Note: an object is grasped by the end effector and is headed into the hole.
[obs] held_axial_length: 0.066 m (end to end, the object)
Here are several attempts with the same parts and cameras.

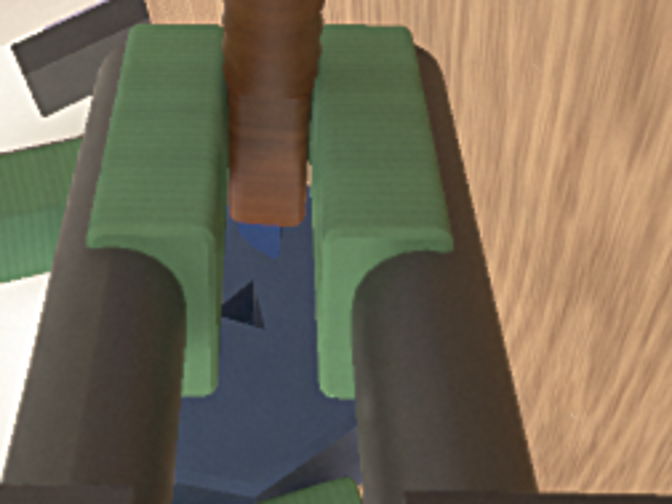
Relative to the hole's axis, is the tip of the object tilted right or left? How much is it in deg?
0 degrees
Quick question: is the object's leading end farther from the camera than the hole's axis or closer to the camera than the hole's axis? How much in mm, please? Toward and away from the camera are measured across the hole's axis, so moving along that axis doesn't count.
1.2 mm farther
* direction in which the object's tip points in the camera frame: [0.01, 0.68, 0.74]

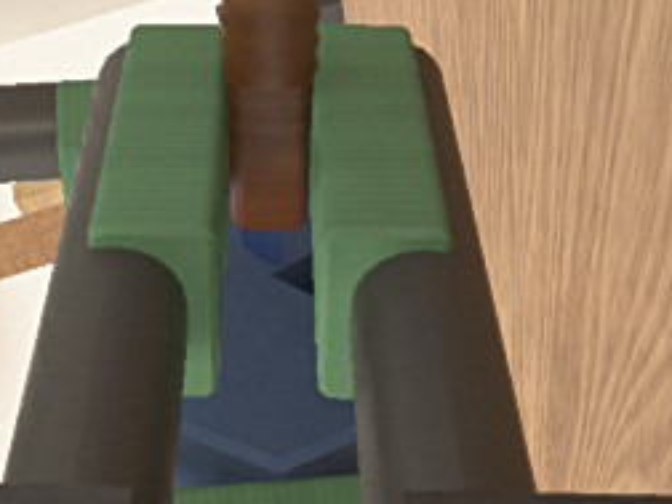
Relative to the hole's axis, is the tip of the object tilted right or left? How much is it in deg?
1 degree left
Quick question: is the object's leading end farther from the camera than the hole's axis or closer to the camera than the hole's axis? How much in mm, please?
1.6 mm farther
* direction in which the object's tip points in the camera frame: [0.02, 0.72, 0.69]

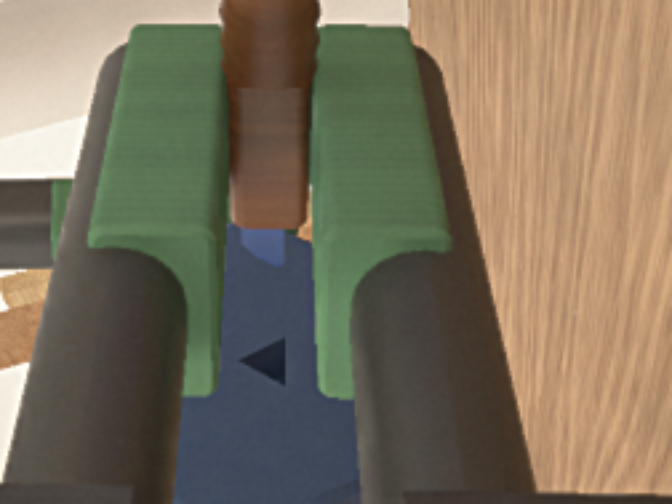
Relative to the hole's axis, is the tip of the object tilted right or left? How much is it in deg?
0 degrees
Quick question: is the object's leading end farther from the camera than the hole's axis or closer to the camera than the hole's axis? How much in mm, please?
0.0 mm
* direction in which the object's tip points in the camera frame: [0.02, 0.72, 0.69]

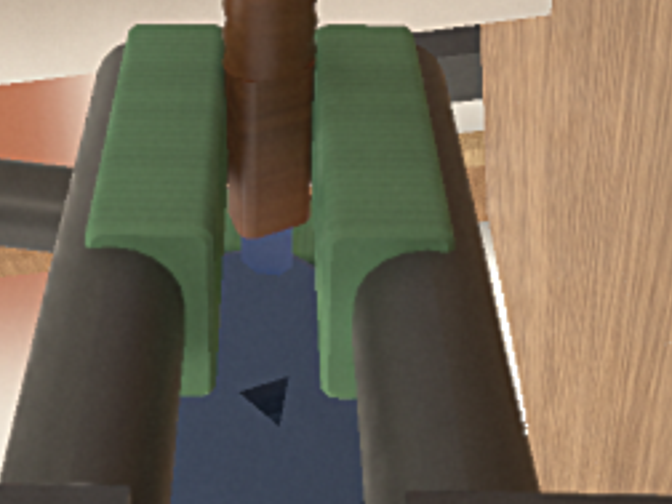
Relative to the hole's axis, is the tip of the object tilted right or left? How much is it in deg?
1 degree left
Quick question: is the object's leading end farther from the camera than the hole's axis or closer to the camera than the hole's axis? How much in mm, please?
3.0 mm farther
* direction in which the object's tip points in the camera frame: [0.01, 0.78, 0.63]

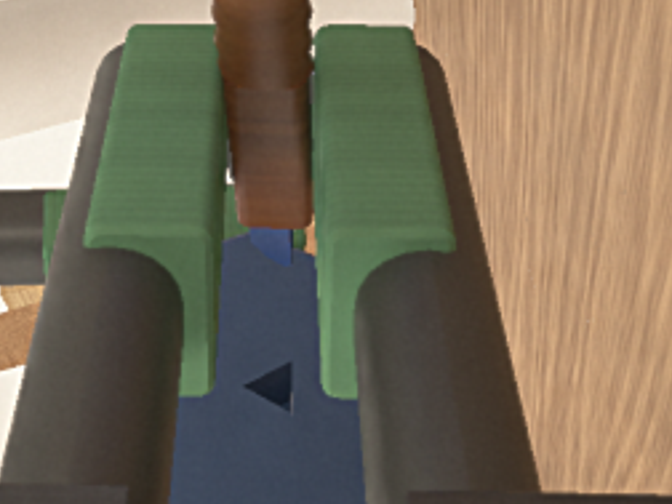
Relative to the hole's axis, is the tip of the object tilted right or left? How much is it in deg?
3 degrees right
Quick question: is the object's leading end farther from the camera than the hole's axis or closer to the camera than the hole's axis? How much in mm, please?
7.1 mm farther
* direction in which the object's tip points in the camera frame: [0.07, 0.72, 0.69]
